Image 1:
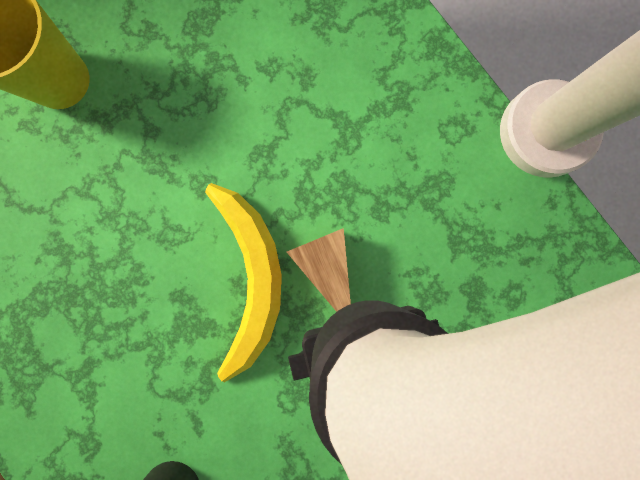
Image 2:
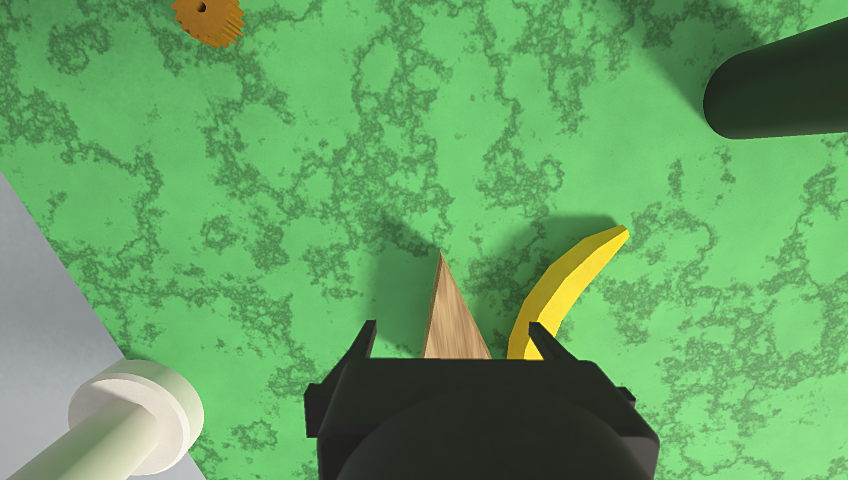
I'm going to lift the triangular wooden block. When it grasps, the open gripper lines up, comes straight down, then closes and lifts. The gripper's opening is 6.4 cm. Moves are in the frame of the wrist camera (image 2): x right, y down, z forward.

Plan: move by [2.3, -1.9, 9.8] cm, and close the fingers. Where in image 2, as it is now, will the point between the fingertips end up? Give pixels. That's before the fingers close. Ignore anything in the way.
[474, 264]

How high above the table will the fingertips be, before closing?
0.5 cm

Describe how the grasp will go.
It's held firmly, and lifts cleanly.
